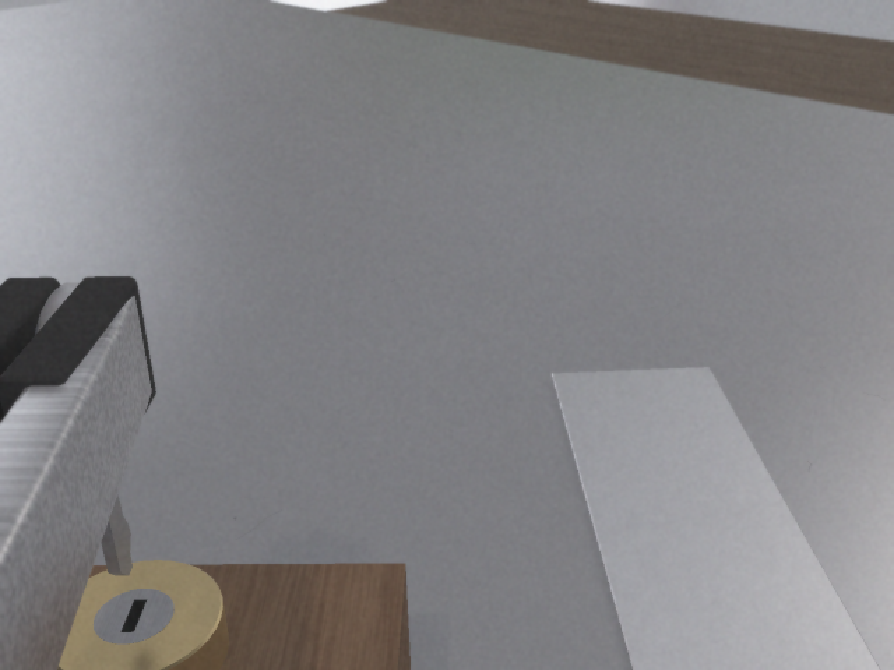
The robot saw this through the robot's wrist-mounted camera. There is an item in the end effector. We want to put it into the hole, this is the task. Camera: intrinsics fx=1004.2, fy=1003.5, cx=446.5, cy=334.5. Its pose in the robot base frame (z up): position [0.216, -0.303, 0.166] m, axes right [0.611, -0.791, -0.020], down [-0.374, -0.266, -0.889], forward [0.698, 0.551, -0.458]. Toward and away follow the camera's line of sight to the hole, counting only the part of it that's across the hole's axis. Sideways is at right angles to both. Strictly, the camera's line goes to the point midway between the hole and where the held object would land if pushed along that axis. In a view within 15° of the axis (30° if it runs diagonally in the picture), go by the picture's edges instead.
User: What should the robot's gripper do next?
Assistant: It's lined up and straight, so guide it straight in.
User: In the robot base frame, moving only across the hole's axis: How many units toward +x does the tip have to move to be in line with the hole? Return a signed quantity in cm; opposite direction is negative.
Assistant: 0.0
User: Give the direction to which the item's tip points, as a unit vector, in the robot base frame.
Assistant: [0.00, 0.00, -1.00]
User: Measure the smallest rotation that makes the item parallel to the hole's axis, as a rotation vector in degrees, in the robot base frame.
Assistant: [0, 0, 0]
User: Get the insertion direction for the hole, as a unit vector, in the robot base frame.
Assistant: [0.00, 0.00, -1.00]
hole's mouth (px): (134, 615)
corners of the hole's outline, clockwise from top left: (134, 599), (147, 599), (134, 632), (120, 632)
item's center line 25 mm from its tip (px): (97, 450)
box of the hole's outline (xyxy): [120, 599, 147, 632]
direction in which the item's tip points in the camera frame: [0.03, 0.89, 0.46]
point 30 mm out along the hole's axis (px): (104, 476)
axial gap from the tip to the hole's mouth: 1.0 cm
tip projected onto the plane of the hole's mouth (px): (134, 615)
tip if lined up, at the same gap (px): (124, 571)
